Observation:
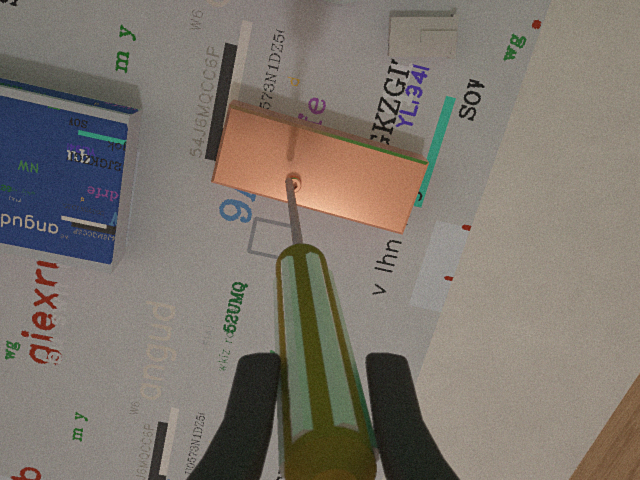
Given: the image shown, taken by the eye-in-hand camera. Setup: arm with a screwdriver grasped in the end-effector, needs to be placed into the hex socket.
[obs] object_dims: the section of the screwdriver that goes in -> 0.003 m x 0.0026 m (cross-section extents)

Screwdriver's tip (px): [288, 180]
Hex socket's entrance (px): [293, 185]
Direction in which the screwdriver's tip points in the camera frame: [-0.09, -0.37, 0.93]
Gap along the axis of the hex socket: 8.7 mm
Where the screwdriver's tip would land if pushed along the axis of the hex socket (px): [289, 175]
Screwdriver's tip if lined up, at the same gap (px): [292, 191]
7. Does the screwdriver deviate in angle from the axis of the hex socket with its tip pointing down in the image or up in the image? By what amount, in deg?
Up, 1 degree
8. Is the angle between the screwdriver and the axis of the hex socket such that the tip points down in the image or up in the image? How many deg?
Up, 1 degree
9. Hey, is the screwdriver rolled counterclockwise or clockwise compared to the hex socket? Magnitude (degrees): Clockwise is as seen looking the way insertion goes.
Unclear from this view: somewhere between 4 degrees counterclockwise and 37 degrees counterclockwise. A closer look or another angle would help.
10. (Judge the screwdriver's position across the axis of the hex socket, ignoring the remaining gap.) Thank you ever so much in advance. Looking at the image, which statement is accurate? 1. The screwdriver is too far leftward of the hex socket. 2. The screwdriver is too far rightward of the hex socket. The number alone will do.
1
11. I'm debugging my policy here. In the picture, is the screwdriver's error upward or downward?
Upward
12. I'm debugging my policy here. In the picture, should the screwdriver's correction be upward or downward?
Downward
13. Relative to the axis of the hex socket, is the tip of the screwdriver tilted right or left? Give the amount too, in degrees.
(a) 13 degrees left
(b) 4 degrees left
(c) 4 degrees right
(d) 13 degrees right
b
